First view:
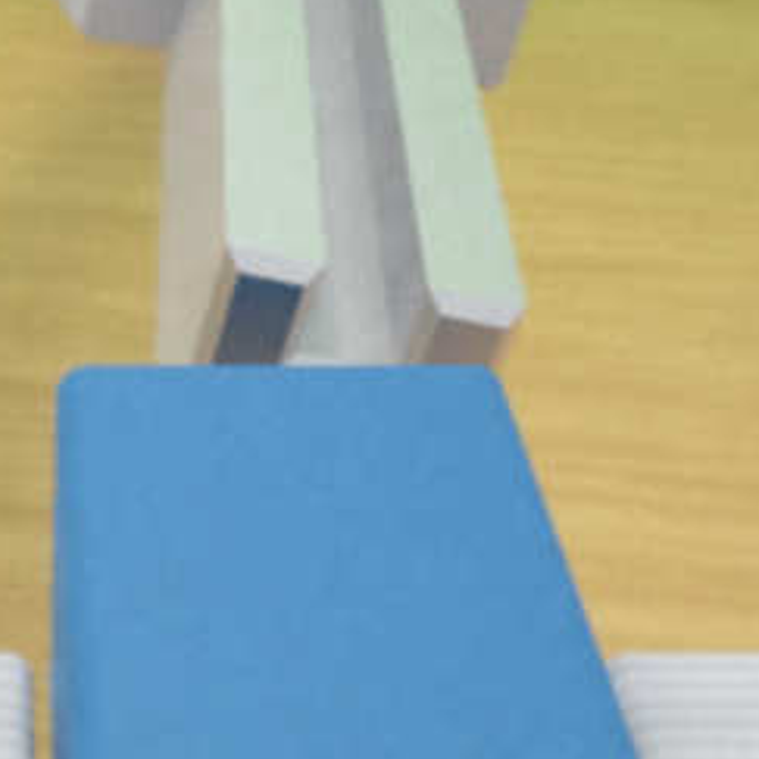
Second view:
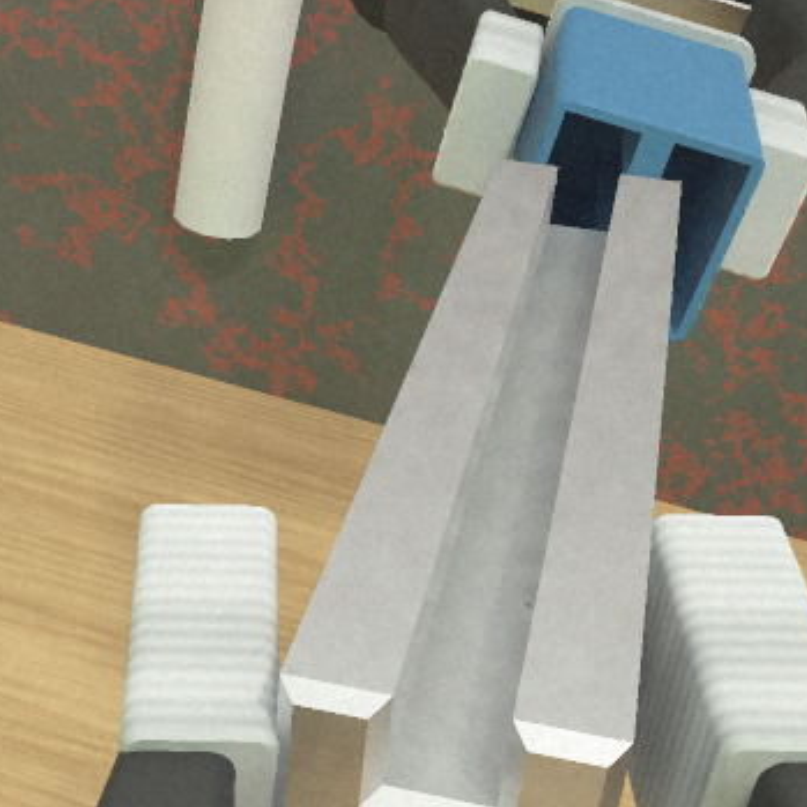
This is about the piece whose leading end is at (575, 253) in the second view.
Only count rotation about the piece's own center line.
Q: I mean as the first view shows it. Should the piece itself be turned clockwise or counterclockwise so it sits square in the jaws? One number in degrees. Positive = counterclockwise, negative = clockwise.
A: -1
